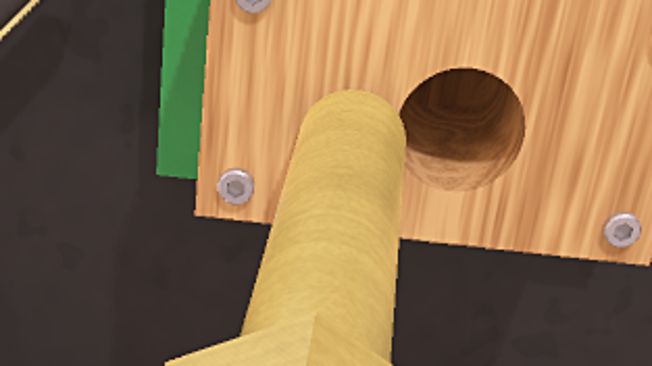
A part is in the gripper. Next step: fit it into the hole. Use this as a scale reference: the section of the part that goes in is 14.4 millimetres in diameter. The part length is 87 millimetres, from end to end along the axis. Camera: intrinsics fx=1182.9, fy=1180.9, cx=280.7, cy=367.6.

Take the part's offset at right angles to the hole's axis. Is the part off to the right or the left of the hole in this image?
The left
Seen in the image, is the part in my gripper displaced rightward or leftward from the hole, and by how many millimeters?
Leftward, 14.4 mm
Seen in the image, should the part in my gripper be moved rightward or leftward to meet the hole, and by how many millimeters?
Rightward, 14.4 mm
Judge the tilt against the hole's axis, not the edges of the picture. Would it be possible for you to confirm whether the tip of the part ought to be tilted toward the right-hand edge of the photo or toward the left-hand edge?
It ought to be tilted toward the left-hand edge.
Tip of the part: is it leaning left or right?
Right.
